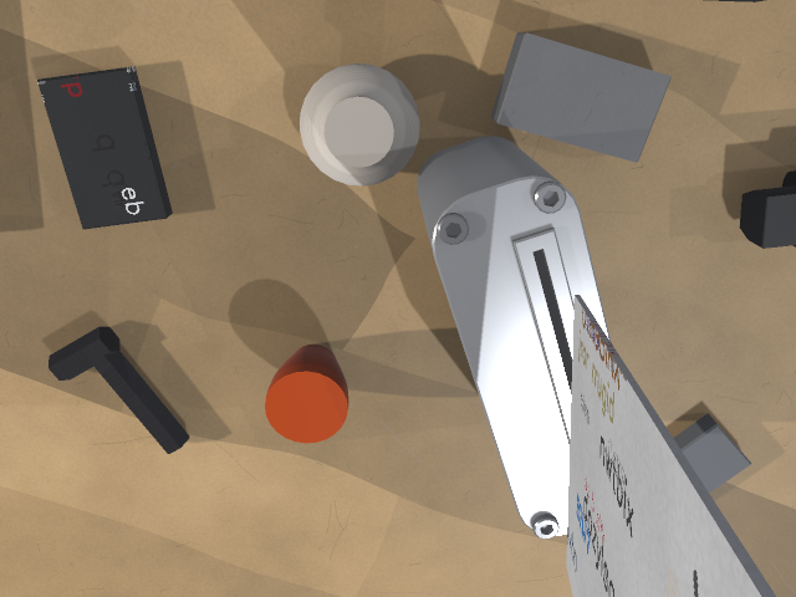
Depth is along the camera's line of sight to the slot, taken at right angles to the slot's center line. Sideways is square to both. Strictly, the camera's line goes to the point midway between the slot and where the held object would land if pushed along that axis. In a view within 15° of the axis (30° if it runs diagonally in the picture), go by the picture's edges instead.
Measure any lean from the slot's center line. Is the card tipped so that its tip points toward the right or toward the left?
Its tip points toward the right.
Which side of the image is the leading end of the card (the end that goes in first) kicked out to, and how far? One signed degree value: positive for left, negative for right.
-3°
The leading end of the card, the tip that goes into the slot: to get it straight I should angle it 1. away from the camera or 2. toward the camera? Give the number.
2
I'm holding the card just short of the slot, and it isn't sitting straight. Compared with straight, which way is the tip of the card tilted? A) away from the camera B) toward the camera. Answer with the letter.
A
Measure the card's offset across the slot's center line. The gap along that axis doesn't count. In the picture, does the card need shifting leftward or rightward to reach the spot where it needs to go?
It needs shifting rightward.
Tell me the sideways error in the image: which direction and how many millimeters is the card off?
Left, 6.0 mm
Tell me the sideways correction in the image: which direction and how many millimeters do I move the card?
Right, 6.0 mm
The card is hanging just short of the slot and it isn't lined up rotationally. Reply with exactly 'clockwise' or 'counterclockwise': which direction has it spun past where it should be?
clockwise
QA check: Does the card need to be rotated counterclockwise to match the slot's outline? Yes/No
Yes
